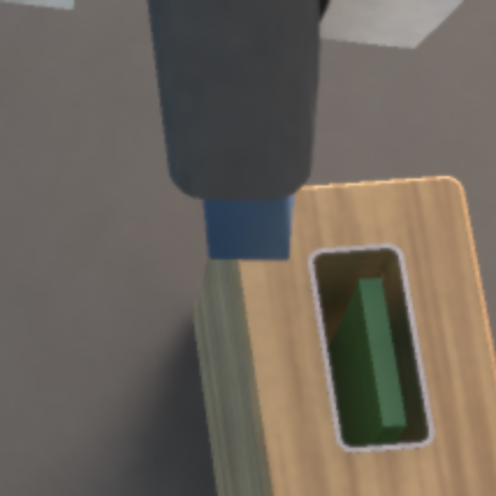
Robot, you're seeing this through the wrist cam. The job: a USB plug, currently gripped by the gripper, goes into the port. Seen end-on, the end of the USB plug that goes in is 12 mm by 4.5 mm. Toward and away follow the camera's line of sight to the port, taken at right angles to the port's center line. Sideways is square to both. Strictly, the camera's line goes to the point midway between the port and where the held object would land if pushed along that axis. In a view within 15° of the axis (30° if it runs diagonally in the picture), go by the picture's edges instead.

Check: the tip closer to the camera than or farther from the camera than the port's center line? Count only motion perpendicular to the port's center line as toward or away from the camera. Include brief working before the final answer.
Tip at x=256, y=166, port at x=370, y=346
Gap along the axis ≈ 8.1 mm
Pushed straight in, it lands at x=235, y=236
Its miss has a component of 57.8 px farther from the camera
Scale that way ≈ 15.03 px/mm
Offset = 57.8 / 15.03 = 3.8 mm
=> farther

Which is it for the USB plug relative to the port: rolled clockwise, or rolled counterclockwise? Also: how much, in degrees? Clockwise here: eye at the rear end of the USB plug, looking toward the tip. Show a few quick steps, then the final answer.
Across its tip, its midline runs from x=216, y=165 to x=297, y=166
Matched to the port, that would run from x=216, y=172 to x=296, y=159
So it's rolled about 12° clockwise
=> clockwise, 12 deg

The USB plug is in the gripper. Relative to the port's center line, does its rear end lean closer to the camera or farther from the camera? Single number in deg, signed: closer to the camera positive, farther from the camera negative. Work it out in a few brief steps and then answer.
Tip at x=256, y=166
10 mm back along its center line: x=252, y=66
If it were straight, that would be at x=287, y=63
The difference has a component of 12.5 px closer to the camera
At about 16.89 px/mm, that's 12.5 / 16.89 = 0.7 mm
Its rear end leans asin(0.7 / 10) = 4° that way, so its tip points farther from the camera
=> +4

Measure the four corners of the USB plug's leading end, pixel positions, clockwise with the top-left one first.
x=224, y=72, x=304, y=72, x=289, y=263, x=207, y=261

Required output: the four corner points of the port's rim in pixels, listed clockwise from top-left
x=311, y=254, x=396, y=247, x=430, y=442, x=342, y=449

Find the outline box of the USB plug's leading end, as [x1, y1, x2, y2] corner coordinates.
[207, 72, 304, 263]

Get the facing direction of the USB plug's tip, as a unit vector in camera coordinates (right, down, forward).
[0.18, 0.29, 0.94]

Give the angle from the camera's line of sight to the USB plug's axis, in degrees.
30 deg

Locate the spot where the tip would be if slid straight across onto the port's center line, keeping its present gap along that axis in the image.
x=401, y=282
